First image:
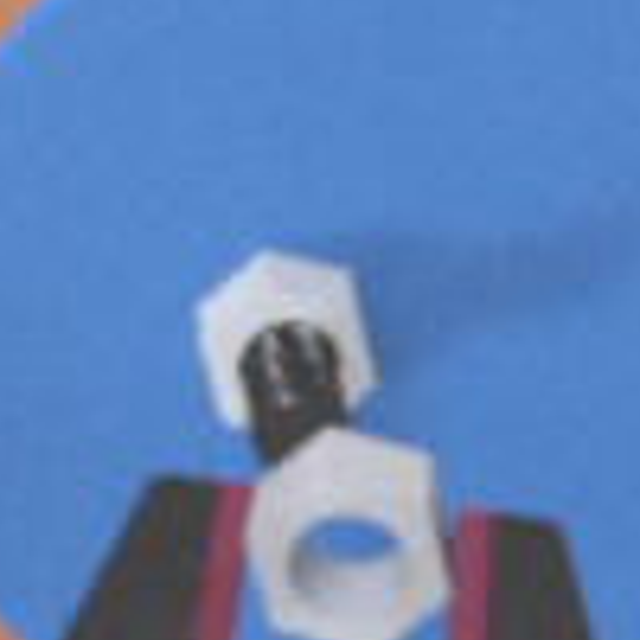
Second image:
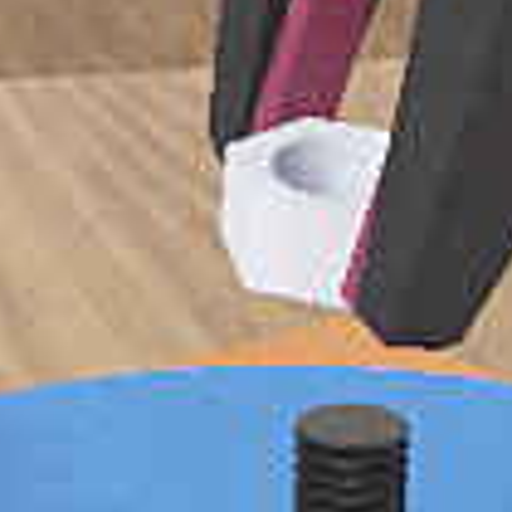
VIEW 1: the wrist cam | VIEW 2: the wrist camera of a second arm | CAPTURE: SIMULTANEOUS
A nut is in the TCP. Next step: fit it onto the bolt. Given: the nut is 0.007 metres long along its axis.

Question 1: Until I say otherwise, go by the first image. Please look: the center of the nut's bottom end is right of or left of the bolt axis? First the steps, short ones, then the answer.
Leading end at [354, 512], bolt at [301, 439]
Gap along the axis ≈ 10.7 mm
Pushed straight on, it lands at [338, 430]
Its miss has a component of 38.8 px right
Scale that way ≈ 13.02 px/mm
Offset = 38.8 / 13.02 = 3.0 mm
So: right
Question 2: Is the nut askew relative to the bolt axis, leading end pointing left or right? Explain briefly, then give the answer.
Leading end at [354, 512]
10 mm back along its center line: [345, 594]
If it were straight, that would be at [371, 599]
The difference has a component of 24.9 px left
At about 14.86 px/mm, that's 24.9 / 14.86 = 1.7 mm
Its rear end leans asin(1.7 / 10) = 10° that way, so its leading end points right
So: right
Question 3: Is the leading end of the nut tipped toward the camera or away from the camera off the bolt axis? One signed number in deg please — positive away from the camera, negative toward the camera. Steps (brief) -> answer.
If it were straight, the nut would be seen about 36° from end-on
It's seen about 33° from end-on
Its rear end leans 36 - 33 = 3° toward the camera, so its leading end points away from the camera
So: 3
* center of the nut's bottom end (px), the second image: [327, 258]
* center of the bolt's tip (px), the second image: [352, 422]
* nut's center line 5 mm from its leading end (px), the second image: [332, 192]
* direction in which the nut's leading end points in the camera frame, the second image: [-0.09, 0.88, 0.46]
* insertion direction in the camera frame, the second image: [-0.04, 0.95, 0.30]
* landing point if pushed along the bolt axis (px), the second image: [322, 409]
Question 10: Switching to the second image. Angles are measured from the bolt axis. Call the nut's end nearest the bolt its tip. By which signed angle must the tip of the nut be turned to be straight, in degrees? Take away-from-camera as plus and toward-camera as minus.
-10°
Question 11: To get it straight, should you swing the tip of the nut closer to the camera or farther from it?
closer
